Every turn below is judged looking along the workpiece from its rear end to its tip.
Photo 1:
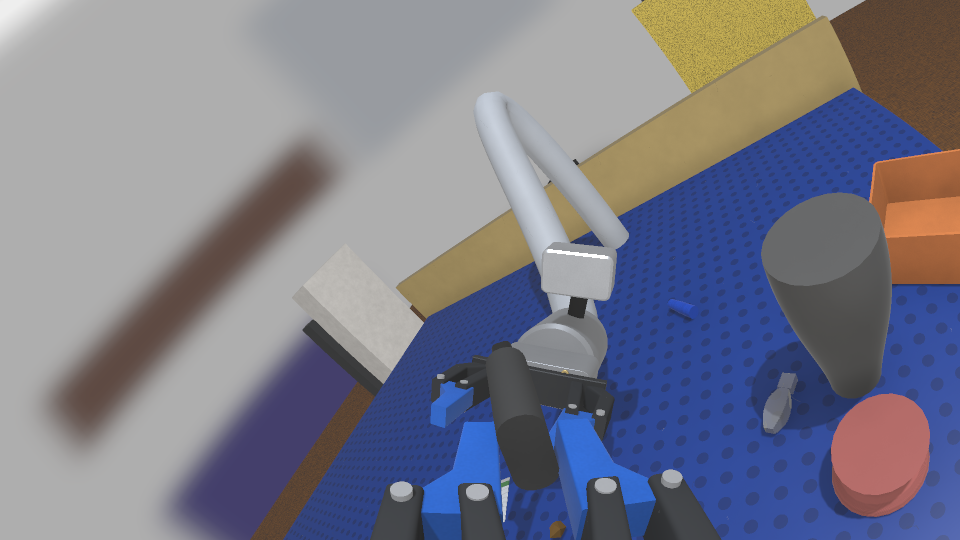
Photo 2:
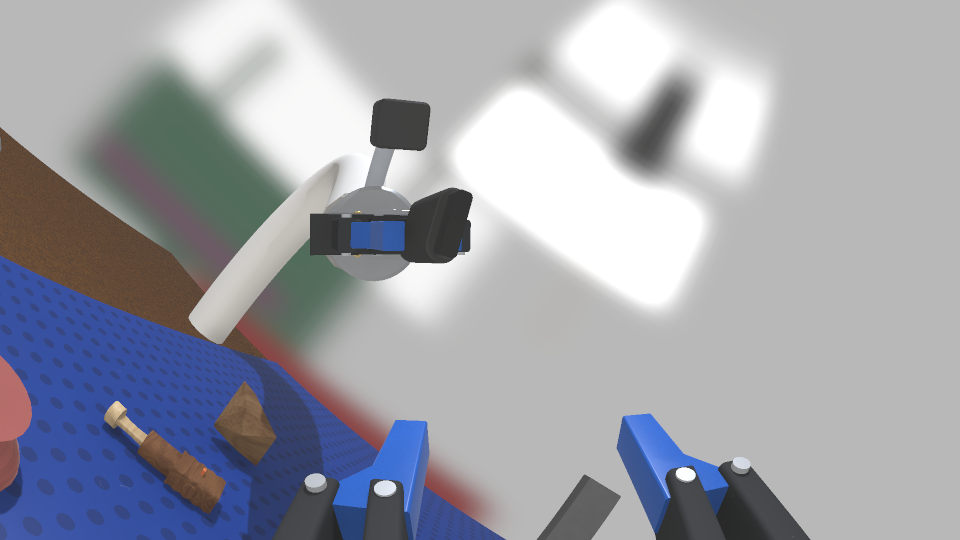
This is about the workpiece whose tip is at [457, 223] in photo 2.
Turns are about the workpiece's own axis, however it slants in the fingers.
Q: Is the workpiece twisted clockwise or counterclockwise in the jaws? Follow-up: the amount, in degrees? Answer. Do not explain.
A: counterclockwise, 17 degrees

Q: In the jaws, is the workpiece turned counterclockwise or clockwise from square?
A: counterclockwise

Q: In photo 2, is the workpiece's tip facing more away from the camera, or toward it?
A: toward
